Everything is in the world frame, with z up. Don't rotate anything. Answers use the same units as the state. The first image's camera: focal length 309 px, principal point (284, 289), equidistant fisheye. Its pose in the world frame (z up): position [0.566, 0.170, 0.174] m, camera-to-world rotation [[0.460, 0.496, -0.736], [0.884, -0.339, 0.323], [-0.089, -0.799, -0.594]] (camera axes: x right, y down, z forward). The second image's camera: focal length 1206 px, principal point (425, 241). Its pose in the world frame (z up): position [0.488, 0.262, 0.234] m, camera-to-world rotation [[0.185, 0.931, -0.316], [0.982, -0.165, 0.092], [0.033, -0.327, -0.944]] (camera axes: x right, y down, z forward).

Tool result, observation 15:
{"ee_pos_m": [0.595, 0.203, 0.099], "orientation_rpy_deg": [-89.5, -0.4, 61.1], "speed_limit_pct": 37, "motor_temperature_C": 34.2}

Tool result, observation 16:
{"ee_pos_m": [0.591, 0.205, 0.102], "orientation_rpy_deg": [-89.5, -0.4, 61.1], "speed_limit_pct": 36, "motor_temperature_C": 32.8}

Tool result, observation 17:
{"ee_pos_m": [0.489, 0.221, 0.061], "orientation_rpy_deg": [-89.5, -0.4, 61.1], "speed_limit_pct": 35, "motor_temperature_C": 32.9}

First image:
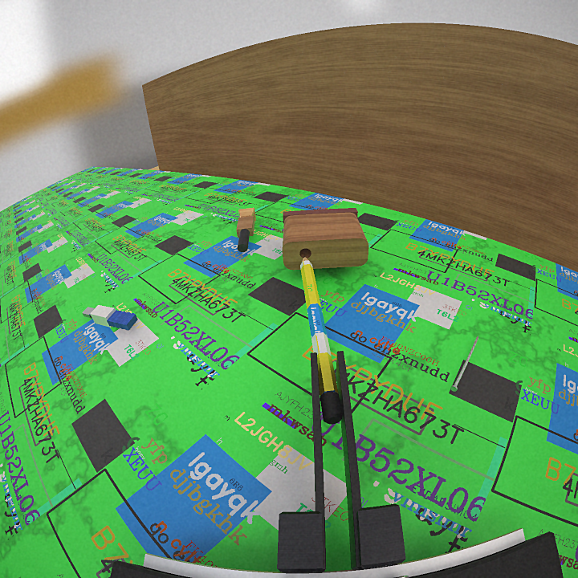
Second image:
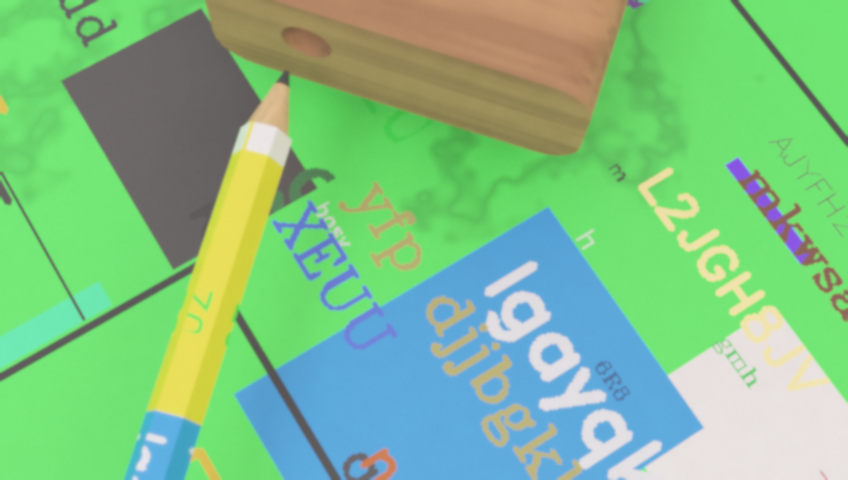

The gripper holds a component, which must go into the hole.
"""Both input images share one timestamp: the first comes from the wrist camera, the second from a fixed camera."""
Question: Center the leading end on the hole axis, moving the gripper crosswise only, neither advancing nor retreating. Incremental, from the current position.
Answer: [0.000, 0.001, -0.001]

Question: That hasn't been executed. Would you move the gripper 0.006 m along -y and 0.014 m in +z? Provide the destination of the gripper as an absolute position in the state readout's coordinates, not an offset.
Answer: [0.489, 0.215, 0.075]
